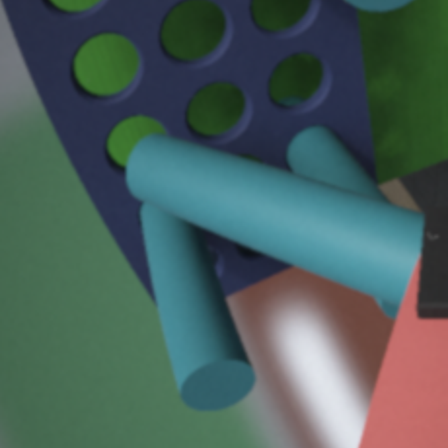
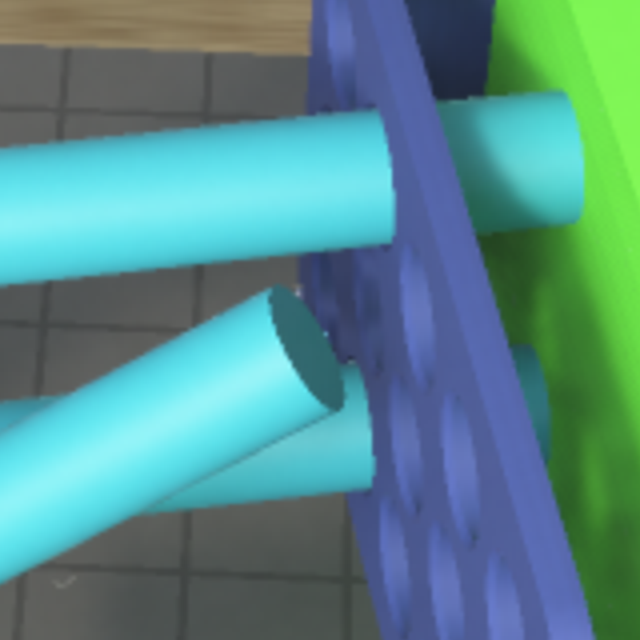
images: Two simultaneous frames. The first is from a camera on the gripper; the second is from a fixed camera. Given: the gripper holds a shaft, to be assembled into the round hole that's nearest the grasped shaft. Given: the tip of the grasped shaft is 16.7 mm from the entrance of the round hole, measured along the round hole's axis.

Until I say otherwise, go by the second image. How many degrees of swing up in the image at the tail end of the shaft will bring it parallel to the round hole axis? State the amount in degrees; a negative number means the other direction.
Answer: 20

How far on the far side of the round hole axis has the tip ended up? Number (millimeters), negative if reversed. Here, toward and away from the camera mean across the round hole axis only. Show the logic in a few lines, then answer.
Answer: The second image: tip at [307, 347], round hole at [417, 317]
The first image: tip at [153, 167], round hole at [138, 147]
Let g be the gap along the axis, d the offset away from the second image's camera, and s the offset downward in the second image
s ≈ 2.7 mm
In the second image it looks 17.0 mm out along the axis: 0.98 g + 0.18 d = 17.0
In the first image it looks 4.1 mm across the axis (right is positive): 0.9 d + 0.43 s = 4.1
Solving: g = 16.7 mm, d = 3.3 mm
So: 3.3

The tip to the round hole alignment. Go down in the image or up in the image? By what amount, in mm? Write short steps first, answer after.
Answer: Tip at [307, 347], round hole at [417, 317]
Gap along the axis ≈ 16.7 mm
Pushed straight in, it lands at [415, 335]
Its miss has a component of 18.0 px down in the image
Scale that way ≈ 6.62 px/mm
Offset = 18.0 / 6.62 = 2.7 mm
So: 2.7 mm up

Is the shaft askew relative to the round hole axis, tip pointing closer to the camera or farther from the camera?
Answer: Closer

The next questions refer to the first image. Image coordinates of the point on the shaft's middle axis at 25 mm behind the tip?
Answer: [206, 186]

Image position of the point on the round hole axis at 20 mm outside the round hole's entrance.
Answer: [142, 178]

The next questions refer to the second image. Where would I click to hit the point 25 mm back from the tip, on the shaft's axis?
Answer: [170, 419]

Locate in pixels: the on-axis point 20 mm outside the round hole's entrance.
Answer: [287, 331]

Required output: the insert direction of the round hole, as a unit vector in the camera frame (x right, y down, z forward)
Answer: [0.99, -0.10, 0.08]

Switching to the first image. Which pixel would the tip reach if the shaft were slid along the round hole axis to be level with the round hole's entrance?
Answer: [149, 142]
